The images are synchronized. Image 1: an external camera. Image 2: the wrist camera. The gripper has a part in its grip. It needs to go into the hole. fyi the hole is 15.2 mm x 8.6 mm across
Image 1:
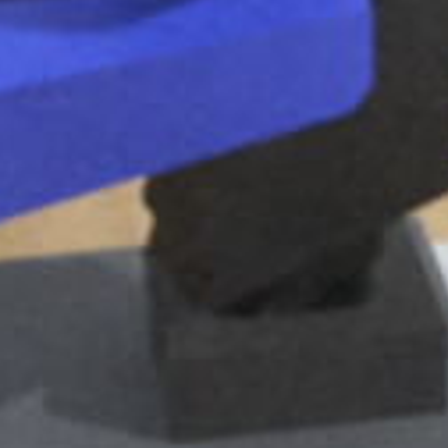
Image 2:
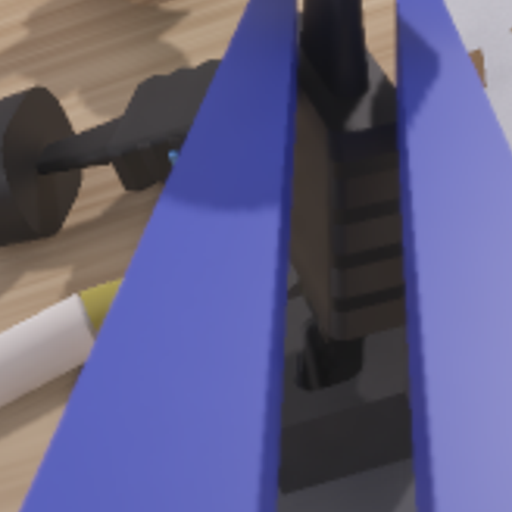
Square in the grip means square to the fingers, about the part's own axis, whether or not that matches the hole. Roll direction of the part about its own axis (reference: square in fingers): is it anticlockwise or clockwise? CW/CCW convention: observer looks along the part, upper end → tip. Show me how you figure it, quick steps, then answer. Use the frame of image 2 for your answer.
Across its tip, its midline runs from (312, 315) to (357, 304)
Square in the fingers, that would run from (310, 310) to (358, 310)
So it's rolled about 20° anticlockwise
=> anticlockwise
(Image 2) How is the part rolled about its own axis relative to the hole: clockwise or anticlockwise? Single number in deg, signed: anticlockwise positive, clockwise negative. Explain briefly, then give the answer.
Across its tip, its midline runs from (312, 315) to (357, 304)
Matched to the hole, that would run from (310, 310) to (358, 310)
So it's rolled about 20° anticlockwise
=> +20
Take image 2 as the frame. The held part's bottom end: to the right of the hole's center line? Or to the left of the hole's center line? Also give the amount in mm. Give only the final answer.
right, 2.4 mm
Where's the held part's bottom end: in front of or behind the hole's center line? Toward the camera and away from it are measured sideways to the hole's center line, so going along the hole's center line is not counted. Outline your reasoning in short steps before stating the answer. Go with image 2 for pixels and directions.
Image 2: tip at (334, 310), hole at (331, 345)
Image 1: tip at (315, 260), hole at (291, 285)
Let g be the gap along the axis, d the offset away from image 2's camera, and s the offset to the right in image 2
s ≈ 2.4 mm
In image 2 it looks 3.9 mm out along the axis: 0.83 g + 0.56 d = 3.9
In image 1 it looks 2.3 mm across the axis (right is positive): 0.9 d + 0.43 s = 2.3
Solving: g = 3.7 mm, d = 1.4 mm
=> behind
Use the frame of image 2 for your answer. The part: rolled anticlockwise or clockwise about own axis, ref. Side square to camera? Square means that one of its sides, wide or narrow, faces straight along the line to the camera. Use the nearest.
anticlockwise
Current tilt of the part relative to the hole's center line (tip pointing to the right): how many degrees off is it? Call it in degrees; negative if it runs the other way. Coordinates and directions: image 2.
-18
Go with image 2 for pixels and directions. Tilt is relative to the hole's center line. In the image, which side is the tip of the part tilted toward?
Left
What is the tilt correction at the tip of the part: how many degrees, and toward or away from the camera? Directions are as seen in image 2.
11° toward the camera
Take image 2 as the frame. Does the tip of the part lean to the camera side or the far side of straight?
It leans to the far side, by 11°.
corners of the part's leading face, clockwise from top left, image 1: (241, 265), (354, 210), (388, 255), (275, 312)
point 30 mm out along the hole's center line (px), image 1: (287, 7)
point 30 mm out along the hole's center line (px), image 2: (247, 163)
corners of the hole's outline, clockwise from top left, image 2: (303, 319), (361, 302), (361, 374), (298, 392)
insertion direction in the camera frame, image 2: [0.35, 0.88, 0.33]
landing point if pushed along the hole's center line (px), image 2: (344, 332)
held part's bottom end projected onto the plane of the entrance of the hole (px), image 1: (315, 293)
